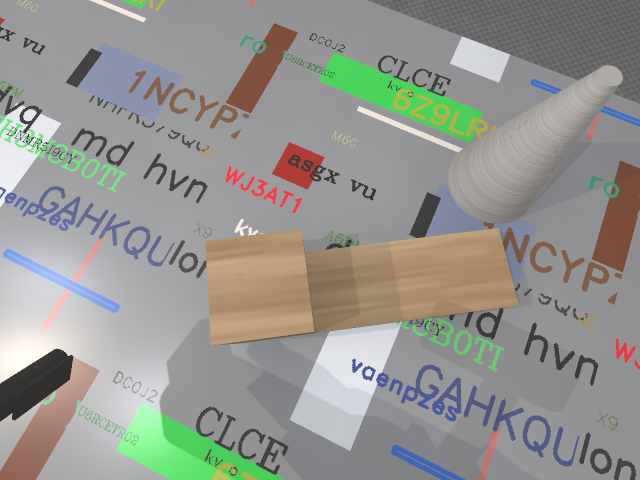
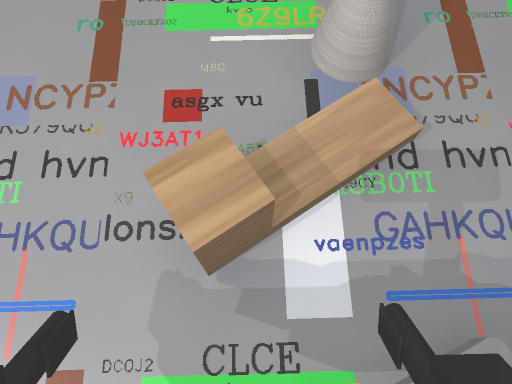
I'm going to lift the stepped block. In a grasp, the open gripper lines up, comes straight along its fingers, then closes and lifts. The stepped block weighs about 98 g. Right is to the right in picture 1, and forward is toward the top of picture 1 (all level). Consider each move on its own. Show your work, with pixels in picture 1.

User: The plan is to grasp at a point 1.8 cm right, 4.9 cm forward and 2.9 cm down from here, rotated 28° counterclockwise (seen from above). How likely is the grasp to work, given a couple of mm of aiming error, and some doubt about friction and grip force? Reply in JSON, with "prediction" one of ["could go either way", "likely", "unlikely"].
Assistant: Open fingertips: (150, 307) and (387, 298)
Their height above the table: 3.8 cm
Way in: clear.
The fingers overlap it by 2.7 cm from their tips.
Width at the pads: 4.1 cm
Once gripped, the pads press on it head-on.
Weight: about 98 g
Center of mass: (326, 287)
The pads can hold that.
Answer: {"prediction": "likely"}

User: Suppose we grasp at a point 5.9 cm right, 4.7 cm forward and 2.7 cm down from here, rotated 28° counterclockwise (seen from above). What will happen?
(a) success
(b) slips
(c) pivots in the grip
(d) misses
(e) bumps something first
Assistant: Open fingertips: (241, 310) and (479, 300)
Their height above the table: 4.0 cm
Way in: a finger hits the stepped block at (211, 344).
Answer: e

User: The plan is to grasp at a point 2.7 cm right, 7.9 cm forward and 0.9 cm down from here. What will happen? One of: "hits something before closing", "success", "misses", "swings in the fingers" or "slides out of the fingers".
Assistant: Open fingertips: (177, 174) and (405, 280)
Their height above the table: 5.9 cm
Way in: clear.
The fingers overlap it by 0.4 cm from their tips.
They meet a corner or a slope.
That's too steep for friction to hold.
Answer: slides out of the fingers

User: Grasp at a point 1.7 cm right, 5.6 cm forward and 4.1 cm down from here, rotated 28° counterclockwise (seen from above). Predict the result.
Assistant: Open fingertips: (161, 294) and (381, 286)
Their height above the table: 2.6 cm
Way in: clear.
The fingers overlap it by 4.0 cm from their tips.
Width at the pads: 4.1 cm
Once gripped, the pads press on it about 5° from head-on.
Weight: about 98 g
Center of mass: (326, 287)
The pads can hold that.
Answer: It's held firmly, and lifts cleanly.
